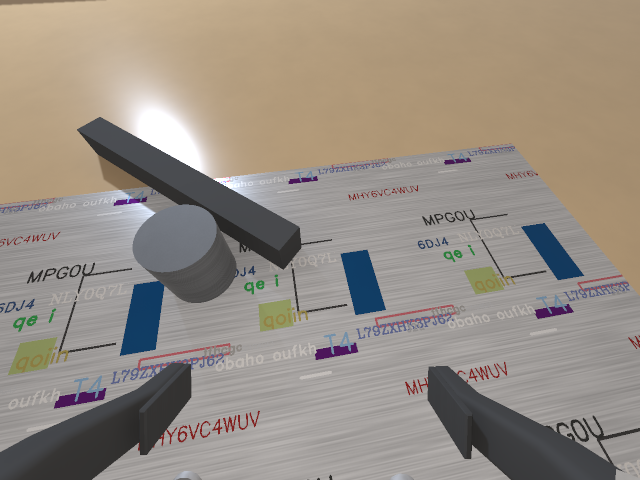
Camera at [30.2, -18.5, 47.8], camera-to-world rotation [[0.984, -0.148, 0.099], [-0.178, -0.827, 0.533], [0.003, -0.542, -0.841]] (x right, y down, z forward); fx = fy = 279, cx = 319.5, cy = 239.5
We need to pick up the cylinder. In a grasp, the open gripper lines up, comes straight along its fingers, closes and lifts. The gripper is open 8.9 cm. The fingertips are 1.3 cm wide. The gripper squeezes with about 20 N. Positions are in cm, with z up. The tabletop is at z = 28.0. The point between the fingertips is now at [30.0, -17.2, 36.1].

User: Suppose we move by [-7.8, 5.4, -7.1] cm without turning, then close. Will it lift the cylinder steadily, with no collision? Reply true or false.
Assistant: false
